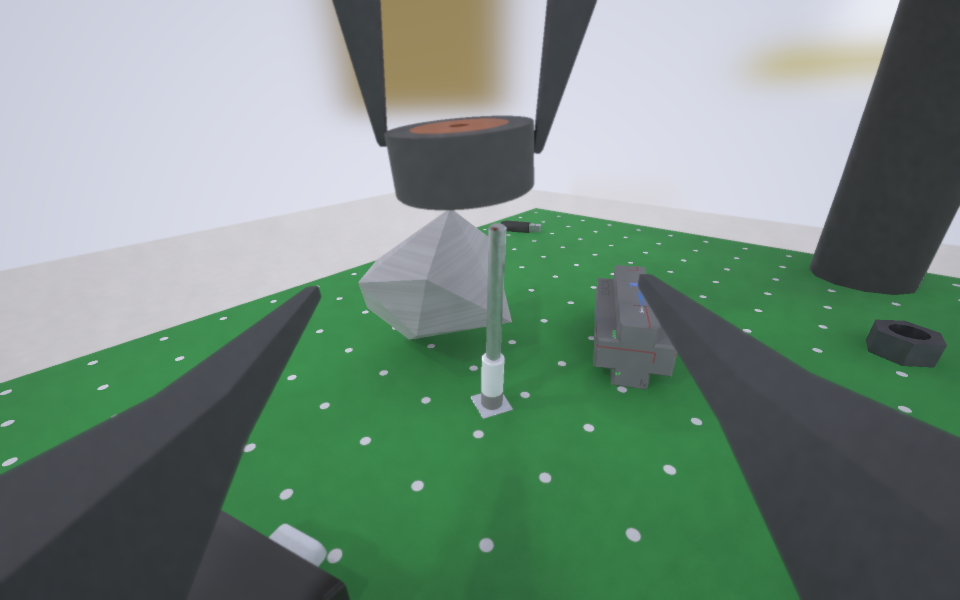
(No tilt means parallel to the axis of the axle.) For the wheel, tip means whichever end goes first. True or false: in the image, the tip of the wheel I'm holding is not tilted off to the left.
True
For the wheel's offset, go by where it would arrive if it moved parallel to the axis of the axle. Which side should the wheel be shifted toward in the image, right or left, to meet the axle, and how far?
Right, 12 mm
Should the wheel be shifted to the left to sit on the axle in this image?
No
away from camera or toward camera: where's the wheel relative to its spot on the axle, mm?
away from camera, 3 mm
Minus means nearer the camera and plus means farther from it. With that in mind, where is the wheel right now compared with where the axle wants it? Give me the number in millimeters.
+3 mm
